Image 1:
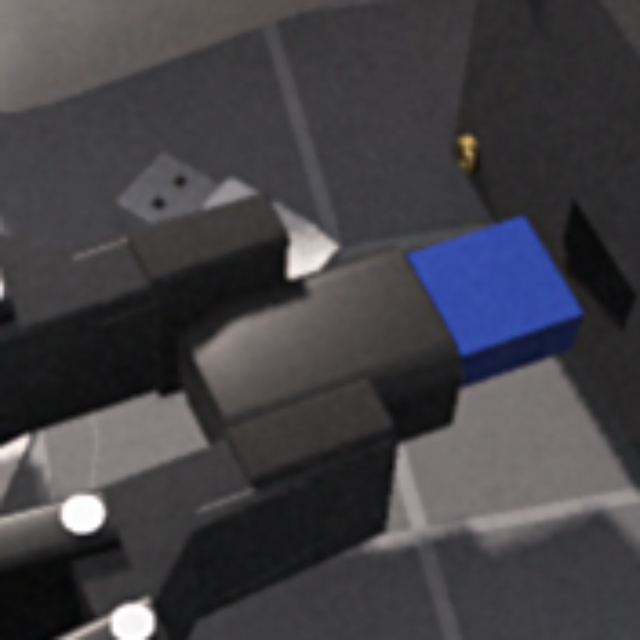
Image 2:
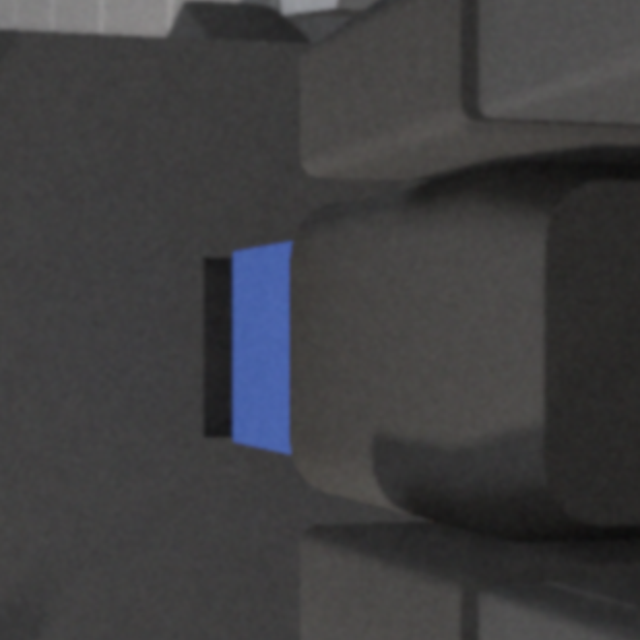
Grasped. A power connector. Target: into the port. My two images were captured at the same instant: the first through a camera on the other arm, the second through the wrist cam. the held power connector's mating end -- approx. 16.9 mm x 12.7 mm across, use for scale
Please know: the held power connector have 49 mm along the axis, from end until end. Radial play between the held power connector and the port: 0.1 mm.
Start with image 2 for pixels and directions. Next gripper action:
It's lined up and straight, so slide it straight in.
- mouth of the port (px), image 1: (595, 275)
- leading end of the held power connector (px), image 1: (546, 293)
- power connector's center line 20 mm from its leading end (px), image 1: (410, 340)
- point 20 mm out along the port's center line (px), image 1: (461, 323)
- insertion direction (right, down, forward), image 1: [0.91, -0.36, 0.21]
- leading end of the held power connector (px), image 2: (298, 346)
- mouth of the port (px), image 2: (267, 347)
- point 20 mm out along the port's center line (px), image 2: (362, 346)
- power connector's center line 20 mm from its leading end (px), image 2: (407, 348)
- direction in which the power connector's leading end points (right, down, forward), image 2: [-0.20, -0.01, 0.98]
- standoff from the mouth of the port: 7 mm
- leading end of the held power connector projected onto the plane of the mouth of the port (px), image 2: (267, 347)
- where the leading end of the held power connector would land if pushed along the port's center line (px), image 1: (595, 275)
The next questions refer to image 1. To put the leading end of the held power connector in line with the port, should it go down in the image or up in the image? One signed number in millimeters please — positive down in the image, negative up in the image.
0
